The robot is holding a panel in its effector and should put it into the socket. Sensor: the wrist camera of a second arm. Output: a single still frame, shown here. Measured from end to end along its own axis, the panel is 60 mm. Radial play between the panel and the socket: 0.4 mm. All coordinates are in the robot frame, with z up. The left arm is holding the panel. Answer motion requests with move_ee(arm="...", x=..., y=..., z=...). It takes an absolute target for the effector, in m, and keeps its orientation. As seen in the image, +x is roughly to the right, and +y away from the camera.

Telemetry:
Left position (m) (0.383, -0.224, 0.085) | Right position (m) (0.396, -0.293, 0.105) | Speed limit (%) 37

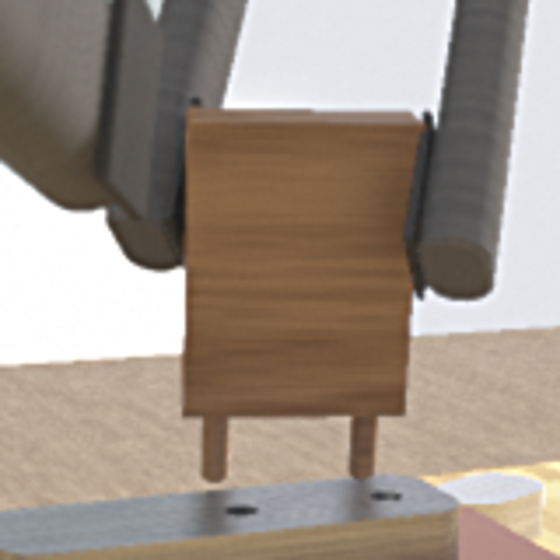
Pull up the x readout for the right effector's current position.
0.396 m

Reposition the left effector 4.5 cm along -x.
move_ee(arm="left", x=0.338, y=-0.224, z=0.085)
